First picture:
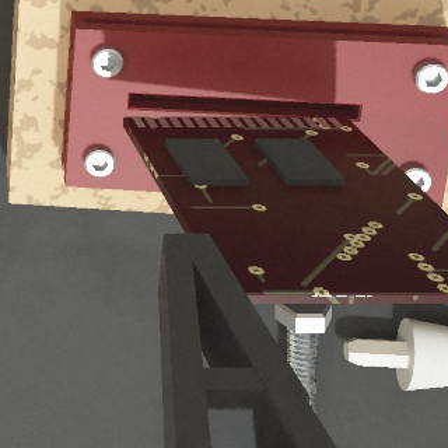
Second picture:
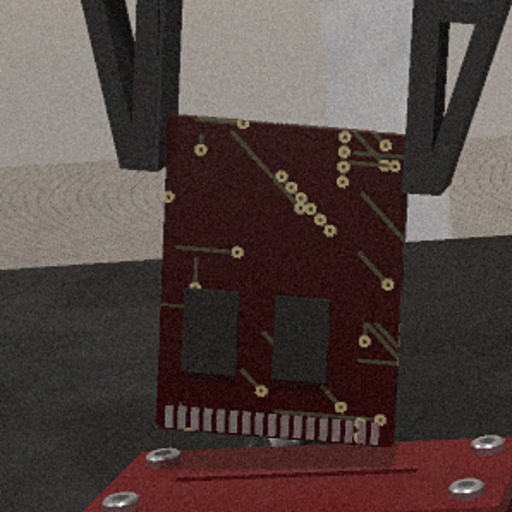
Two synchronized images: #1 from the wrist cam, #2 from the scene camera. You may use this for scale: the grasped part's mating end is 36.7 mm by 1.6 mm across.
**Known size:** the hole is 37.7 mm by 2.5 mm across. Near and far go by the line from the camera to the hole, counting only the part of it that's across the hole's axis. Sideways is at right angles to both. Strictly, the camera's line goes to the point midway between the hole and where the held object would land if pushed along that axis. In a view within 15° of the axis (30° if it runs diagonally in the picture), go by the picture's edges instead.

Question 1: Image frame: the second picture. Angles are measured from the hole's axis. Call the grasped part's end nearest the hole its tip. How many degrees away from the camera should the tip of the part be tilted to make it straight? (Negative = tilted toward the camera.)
-2°
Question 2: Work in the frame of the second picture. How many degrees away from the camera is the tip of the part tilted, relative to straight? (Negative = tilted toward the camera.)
2°
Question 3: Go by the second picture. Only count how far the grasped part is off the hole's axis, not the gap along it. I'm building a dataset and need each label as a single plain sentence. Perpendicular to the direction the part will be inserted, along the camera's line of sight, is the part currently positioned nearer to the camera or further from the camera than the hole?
It is positioned further from the camera.
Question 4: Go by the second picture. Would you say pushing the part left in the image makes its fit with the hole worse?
Yes
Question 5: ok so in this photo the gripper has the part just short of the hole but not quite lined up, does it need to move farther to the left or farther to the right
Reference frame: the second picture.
farther to the right
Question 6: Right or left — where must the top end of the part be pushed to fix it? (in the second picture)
It must be pushed to the left.
